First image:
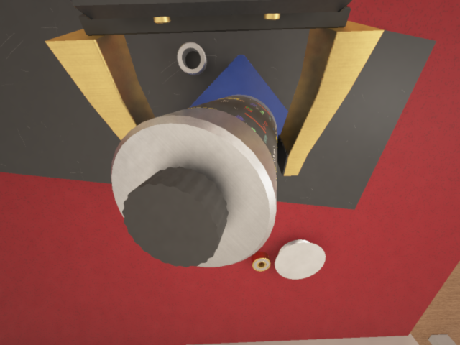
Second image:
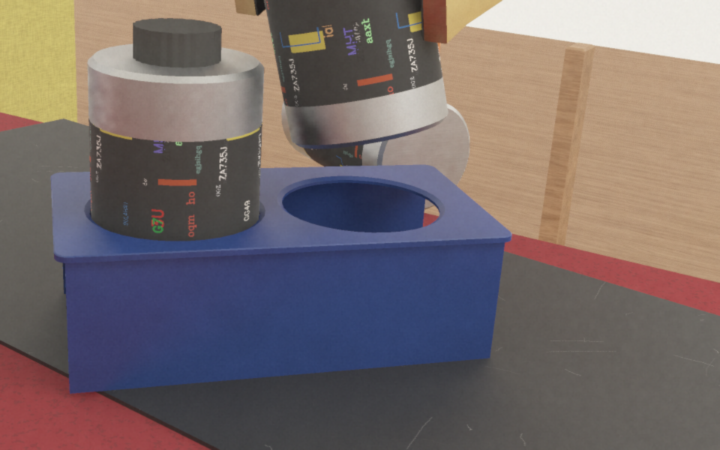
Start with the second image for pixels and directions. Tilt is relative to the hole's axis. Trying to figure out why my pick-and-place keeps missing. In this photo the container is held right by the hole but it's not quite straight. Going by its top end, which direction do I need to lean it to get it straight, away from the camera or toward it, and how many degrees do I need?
Toward the camera, 6°

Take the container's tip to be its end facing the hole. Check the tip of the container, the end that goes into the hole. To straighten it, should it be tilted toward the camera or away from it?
Away from it

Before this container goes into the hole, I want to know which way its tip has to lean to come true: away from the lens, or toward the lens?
Away from the lens

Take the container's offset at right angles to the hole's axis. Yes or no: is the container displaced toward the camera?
No

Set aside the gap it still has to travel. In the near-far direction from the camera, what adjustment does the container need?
Move it nearer the camera.

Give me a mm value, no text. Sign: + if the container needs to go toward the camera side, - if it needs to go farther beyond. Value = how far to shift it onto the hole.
3.5

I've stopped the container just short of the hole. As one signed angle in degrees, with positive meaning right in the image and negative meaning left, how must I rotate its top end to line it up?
14°

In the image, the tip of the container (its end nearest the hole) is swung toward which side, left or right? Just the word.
right

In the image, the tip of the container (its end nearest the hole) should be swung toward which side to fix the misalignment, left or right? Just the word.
left

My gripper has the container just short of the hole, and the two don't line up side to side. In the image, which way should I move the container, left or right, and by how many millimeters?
Left, 1.5 mm

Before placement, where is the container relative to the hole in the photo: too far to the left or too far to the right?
It's too far to the right.

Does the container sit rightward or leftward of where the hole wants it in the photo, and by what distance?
Rightward, 1.5 mm
